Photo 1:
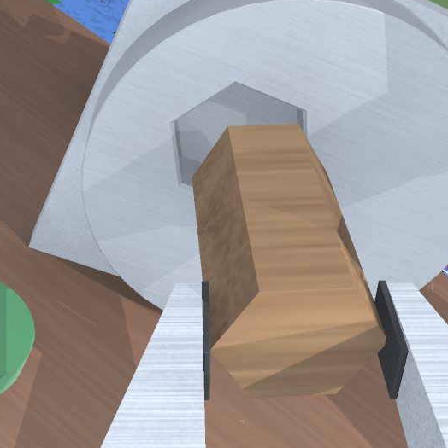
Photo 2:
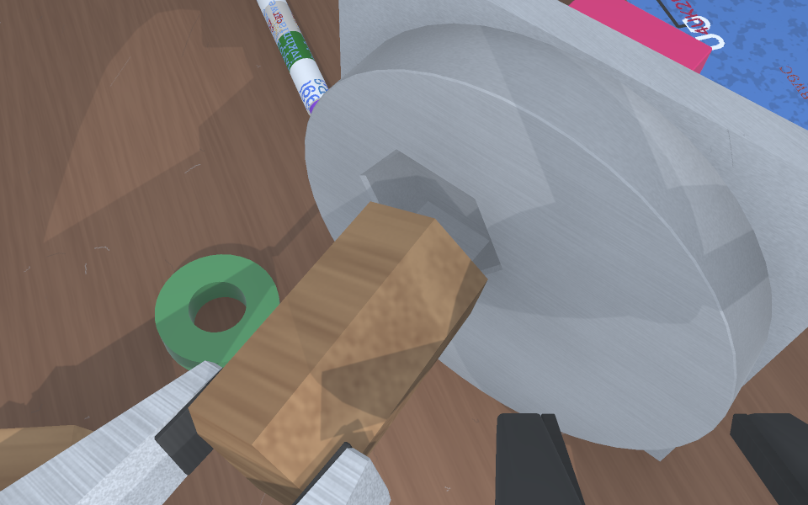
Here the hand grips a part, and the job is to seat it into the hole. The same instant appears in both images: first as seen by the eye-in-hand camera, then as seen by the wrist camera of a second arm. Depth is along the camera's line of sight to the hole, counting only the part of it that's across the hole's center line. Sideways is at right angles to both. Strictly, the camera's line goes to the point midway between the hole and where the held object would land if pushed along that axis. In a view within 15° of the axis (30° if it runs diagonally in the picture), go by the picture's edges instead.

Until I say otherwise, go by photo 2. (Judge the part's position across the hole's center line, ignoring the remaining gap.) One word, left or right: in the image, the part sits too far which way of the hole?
right
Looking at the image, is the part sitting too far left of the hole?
No
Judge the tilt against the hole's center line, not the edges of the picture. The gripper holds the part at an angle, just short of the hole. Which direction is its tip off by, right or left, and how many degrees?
Left, 3 degrees
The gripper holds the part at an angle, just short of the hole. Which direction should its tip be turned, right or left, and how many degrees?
Right, 3 degrees
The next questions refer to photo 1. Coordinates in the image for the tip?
[259, 175]
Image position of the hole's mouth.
[240, 149]
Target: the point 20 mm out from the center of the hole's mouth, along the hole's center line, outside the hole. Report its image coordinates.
[245, 191]
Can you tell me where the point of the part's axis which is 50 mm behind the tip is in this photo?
[291, 310]
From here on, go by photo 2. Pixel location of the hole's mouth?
[428, 221]
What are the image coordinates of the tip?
[421, 258]
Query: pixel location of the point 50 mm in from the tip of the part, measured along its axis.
[286, 429]
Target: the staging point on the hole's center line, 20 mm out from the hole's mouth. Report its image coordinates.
[376, 276]
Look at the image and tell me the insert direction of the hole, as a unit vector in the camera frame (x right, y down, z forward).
[0.61, -0.66, 0.44]
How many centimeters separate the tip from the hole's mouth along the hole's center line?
1.0 cm
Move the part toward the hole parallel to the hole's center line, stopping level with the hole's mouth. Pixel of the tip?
[446, 232]
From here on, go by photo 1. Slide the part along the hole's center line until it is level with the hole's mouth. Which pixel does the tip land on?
[257, 156]
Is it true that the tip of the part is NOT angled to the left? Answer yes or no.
no
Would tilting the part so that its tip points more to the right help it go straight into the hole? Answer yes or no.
yes
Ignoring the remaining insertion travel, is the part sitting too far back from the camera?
Yes.
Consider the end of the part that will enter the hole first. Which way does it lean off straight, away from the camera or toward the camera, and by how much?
Toward the camera, 2°
